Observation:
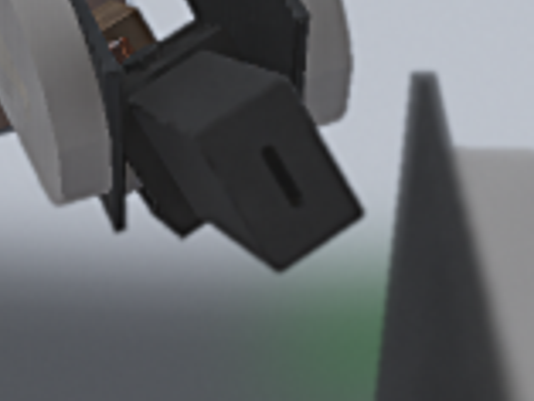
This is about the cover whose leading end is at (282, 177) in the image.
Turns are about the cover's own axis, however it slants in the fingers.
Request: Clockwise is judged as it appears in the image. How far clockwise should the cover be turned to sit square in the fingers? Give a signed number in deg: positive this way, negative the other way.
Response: 17
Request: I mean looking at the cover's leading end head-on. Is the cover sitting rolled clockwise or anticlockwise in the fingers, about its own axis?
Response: Anticlockwise
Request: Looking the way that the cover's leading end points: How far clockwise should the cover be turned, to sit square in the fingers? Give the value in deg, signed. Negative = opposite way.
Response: -17
